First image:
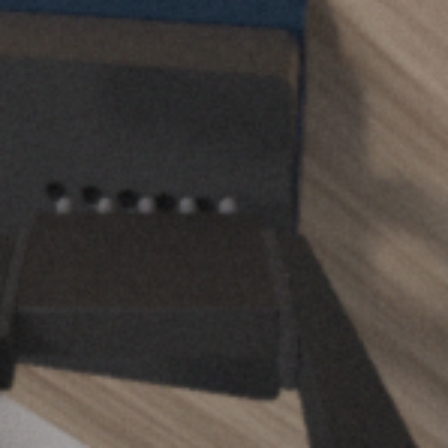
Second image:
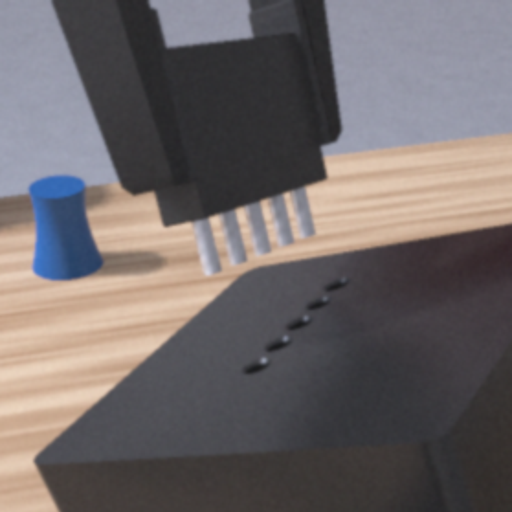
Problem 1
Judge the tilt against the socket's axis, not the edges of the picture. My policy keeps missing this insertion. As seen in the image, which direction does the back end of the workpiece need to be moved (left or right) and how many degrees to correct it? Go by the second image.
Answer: Left, 7 degrees

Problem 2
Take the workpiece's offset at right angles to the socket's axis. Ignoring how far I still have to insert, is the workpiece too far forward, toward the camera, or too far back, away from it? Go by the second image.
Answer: It's too far back.

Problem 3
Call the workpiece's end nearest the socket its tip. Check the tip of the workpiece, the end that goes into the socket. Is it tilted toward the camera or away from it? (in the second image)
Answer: Toward the camera

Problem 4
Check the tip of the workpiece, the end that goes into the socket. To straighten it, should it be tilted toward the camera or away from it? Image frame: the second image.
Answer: Away from it

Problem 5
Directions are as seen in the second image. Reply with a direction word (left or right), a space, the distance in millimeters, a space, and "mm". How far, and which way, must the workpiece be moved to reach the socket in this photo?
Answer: right 1.6 mm

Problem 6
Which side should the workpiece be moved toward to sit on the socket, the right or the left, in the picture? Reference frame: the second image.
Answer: right
